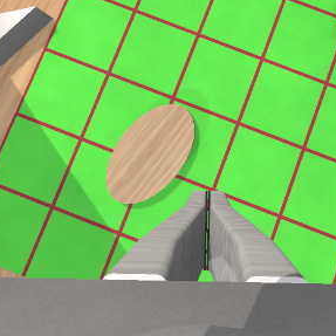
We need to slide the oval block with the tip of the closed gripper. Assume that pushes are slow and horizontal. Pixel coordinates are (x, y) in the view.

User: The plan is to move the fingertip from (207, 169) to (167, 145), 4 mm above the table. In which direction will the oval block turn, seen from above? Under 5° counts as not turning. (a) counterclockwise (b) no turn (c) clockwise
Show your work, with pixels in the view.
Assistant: In the view, it goes mostly left.
The center of mass is at (152, 152).
The push's line passes above the center of mass.
Pushing left, above the center of mass, turns it counterclockwise.
Answer: a
